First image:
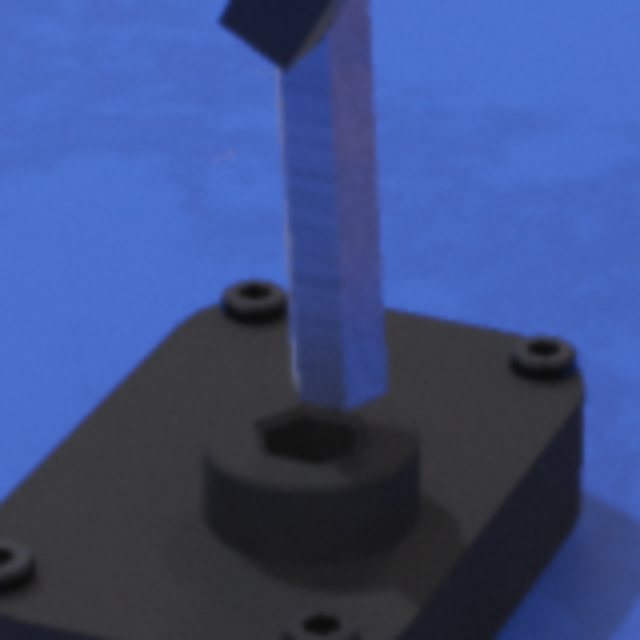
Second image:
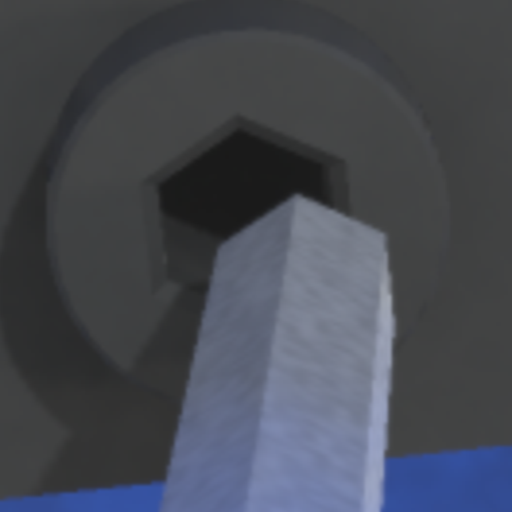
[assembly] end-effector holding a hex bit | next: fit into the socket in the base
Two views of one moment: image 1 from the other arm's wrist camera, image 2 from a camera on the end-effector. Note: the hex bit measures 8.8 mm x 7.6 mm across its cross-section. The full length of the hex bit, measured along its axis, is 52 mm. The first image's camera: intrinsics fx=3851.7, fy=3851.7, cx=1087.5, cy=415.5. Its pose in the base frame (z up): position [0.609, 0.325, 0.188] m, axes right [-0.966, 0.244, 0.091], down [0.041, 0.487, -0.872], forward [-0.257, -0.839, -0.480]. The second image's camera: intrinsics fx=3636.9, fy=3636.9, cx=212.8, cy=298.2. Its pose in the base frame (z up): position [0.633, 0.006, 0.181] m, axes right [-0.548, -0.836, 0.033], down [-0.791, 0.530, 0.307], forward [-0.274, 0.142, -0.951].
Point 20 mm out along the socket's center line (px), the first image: (310, 229)
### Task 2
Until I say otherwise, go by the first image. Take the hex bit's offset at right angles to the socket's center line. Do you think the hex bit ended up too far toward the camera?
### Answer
No
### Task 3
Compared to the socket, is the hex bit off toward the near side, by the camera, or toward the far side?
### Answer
Toward the far side, 1.5 mm.
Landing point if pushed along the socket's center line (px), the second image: (302, 257)
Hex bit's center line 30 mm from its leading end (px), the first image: (324, 88)
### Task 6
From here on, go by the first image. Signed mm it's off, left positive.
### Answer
-2.5 mm
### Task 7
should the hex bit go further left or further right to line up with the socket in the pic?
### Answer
further left
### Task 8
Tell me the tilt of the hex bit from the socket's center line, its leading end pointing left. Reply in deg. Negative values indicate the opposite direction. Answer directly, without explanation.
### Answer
-2
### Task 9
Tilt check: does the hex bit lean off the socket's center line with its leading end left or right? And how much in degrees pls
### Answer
Right, 2 degrees
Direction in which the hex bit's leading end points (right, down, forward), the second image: [0.07, -0.32, 0.95]
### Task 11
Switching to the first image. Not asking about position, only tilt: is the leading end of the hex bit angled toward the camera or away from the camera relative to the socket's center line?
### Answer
Away
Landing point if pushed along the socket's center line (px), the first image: (340, 425)
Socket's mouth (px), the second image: (248, 228)
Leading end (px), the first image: (339, 386)
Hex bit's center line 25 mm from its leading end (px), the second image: (278, 481)
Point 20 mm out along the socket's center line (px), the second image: (269, 368)
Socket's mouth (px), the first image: (311, 434)
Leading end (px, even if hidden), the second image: (306, 282)
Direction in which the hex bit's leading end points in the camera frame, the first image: [-0.07, 0.82, 0.57]
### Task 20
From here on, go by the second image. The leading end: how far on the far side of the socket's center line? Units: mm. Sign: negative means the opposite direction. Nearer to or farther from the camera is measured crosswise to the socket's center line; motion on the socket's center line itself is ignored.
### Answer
1.8
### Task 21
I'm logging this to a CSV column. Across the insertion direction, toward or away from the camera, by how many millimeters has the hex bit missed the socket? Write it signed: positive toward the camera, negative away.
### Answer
-1.8
